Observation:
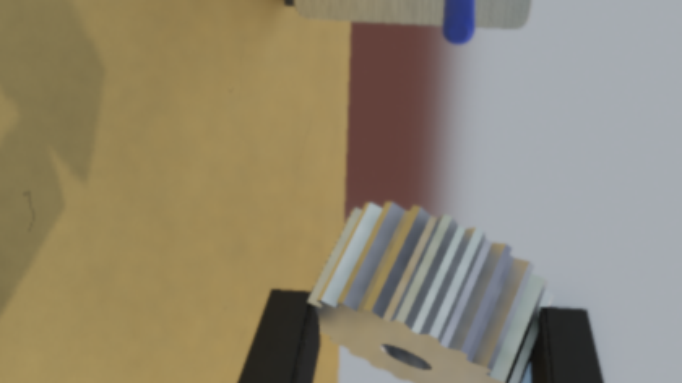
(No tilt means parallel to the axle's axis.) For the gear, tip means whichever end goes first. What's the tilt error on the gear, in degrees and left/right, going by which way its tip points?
20° right

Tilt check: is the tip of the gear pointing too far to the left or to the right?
right

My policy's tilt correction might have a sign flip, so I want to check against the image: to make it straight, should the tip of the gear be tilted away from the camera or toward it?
The tip should be tilted away from the camera.

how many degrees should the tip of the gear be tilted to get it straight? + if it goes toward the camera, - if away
-24°

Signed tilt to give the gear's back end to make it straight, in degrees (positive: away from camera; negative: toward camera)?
-24°

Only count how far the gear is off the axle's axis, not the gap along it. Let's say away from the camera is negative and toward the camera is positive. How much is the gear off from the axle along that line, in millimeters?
-1 mm

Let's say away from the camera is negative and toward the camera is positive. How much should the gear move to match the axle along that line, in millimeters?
+1 mm
